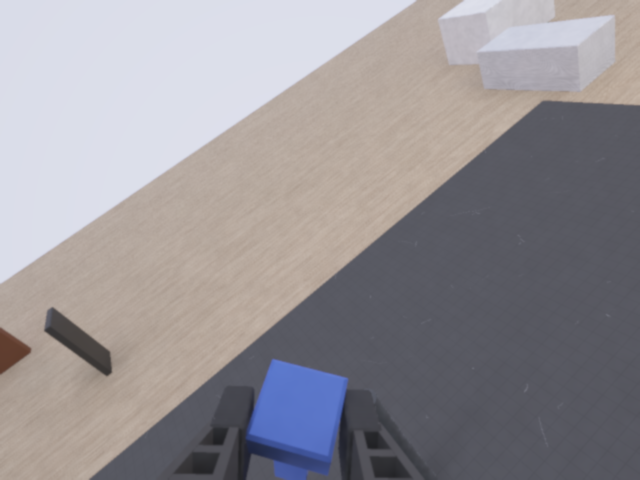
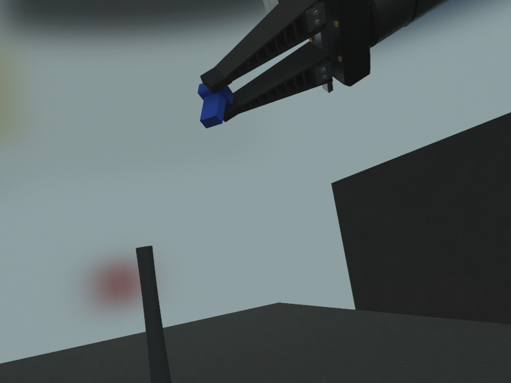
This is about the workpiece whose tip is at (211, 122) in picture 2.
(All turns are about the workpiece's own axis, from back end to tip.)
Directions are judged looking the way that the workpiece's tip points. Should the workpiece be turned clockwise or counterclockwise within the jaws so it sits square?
Counterclockwise
